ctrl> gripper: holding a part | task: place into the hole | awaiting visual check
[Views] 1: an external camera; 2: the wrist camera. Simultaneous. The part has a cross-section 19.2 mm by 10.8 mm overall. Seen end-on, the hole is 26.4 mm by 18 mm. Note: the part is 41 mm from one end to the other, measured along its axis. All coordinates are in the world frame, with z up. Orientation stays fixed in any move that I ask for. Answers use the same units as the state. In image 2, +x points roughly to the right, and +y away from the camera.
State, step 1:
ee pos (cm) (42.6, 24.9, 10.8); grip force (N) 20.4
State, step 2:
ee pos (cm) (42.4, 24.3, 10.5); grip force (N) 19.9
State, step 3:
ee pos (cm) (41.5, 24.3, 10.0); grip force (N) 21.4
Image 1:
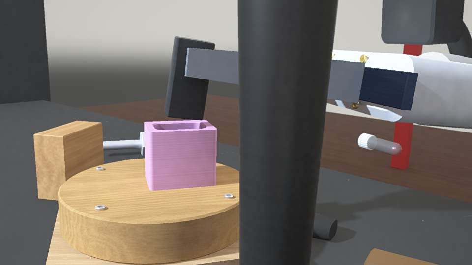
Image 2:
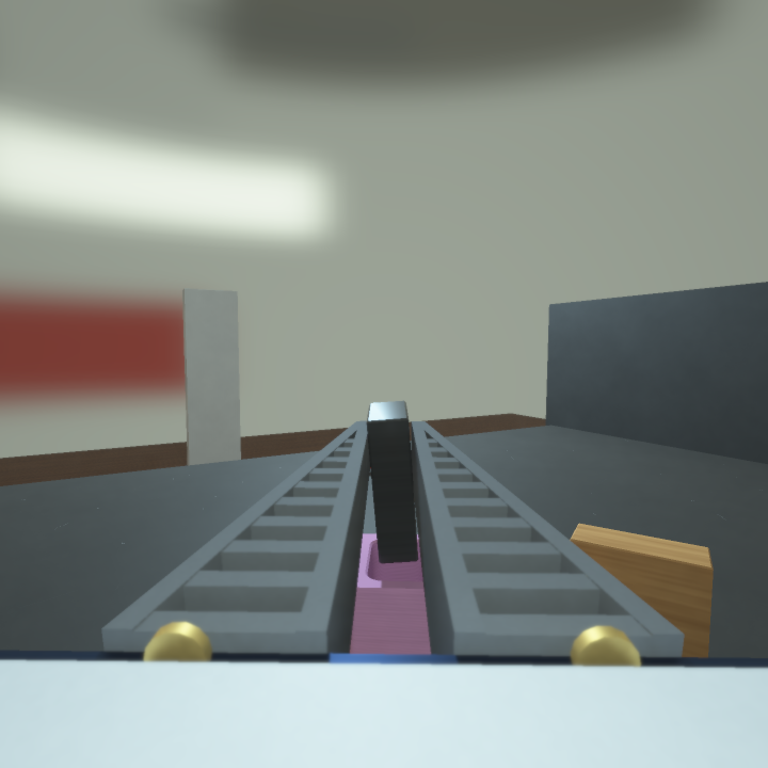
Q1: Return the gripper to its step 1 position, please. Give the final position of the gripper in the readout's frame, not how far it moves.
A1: (42.6, 24.9, 10.8)
